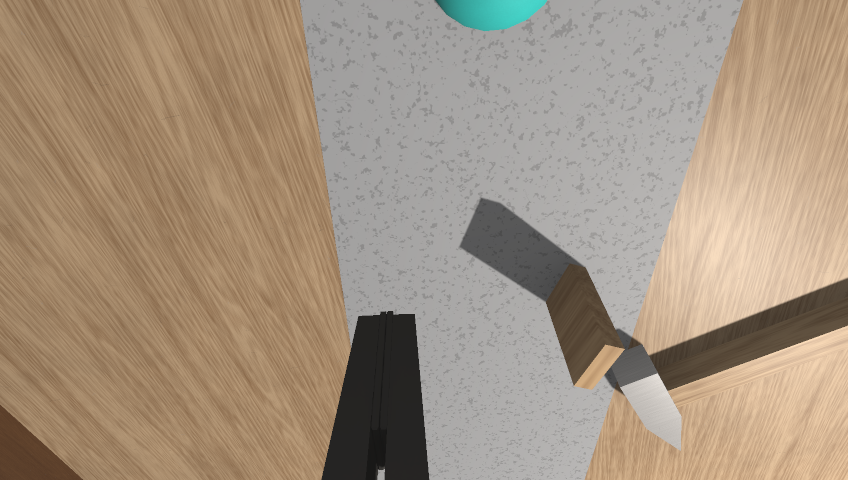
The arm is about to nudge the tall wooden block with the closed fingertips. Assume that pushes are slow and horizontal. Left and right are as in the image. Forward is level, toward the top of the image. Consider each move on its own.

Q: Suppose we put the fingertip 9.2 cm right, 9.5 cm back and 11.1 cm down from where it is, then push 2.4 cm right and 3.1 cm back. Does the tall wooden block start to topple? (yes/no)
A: yes

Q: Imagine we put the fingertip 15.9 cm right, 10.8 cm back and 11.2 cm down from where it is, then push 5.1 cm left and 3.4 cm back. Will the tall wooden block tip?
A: Yes.
